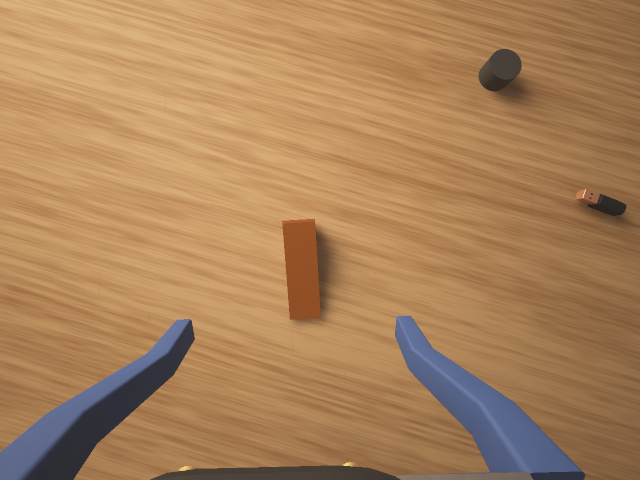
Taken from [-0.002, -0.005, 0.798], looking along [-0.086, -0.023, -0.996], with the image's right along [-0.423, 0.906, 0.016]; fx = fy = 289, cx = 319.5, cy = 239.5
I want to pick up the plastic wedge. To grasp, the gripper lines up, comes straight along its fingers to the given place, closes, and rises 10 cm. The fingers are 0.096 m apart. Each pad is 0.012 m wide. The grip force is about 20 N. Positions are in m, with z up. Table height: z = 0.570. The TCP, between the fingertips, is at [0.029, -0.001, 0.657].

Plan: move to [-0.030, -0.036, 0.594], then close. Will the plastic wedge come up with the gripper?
No

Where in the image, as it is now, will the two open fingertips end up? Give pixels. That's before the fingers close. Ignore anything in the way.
[225, 212] and [360, 210]

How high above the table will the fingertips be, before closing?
0.024 m

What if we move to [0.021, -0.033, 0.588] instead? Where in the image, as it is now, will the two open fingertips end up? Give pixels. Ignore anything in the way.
[199, 278] and [333, 276]

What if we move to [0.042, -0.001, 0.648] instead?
[188, 350] and [380, 346]

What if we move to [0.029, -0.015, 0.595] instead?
[214, 301] and [353, 299]

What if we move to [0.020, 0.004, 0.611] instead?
[238, 304] and [389, 302]

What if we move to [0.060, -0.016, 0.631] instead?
[163, 359] and [337, 356]

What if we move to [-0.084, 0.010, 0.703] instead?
[316, 69] and [588, 68]
